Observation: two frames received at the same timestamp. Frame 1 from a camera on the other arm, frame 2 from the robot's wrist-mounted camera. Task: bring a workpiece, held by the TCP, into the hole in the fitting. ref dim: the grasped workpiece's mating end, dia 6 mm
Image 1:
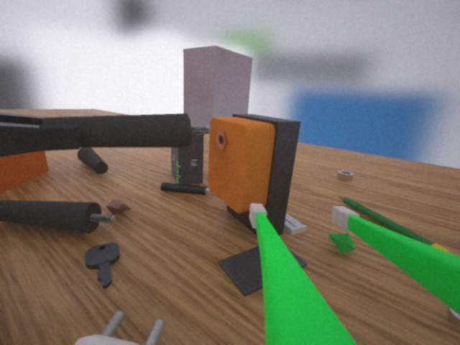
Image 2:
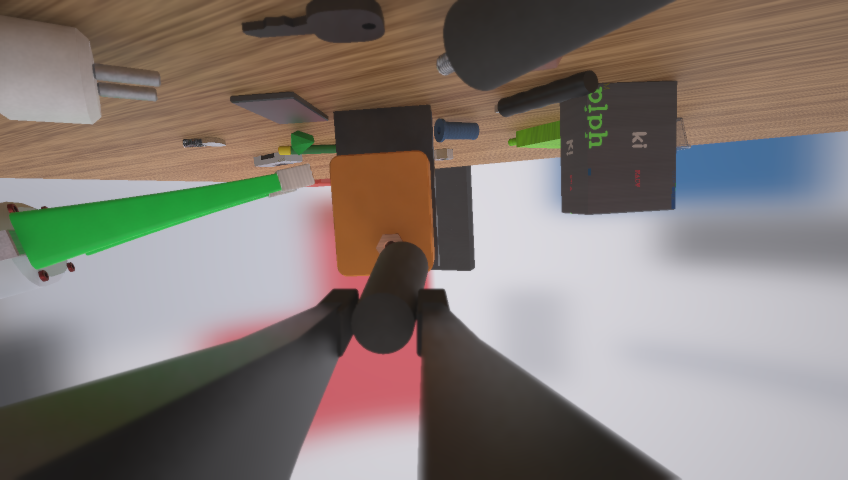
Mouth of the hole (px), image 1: x=220, y=139
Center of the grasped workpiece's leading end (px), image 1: x=208, y=130
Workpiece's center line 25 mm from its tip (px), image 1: x=174, y=130
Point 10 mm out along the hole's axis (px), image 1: x=208, y=140
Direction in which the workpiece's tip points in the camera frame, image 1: [0.88, -0.10, 0.47]
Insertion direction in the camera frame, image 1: [0.85, -0.12, 0.51]
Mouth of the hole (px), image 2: x=391, y=247
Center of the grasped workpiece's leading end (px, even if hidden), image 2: x=404, y=260
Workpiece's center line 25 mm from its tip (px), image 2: x=401, y=270
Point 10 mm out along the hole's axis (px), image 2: x=388, y=250
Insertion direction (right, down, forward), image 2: [0.06, -0.11, 0.99]
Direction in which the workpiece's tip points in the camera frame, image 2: [0.01, -0.11, 0.99]
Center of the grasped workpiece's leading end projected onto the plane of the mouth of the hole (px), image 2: x=405, y=258
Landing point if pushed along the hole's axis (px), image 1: x=215, y=130

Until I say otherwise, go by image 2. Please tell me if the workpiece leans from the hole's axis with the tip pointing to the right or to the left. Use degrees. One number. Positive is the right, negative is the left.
-3.1

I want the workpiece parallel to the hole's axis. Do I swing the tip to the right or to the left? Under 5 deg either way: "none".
none

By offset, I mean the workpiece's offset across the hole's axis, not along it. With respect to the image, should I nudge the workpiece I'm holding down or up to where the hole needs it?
up

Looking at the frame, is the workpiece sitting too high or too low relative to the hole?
Too low
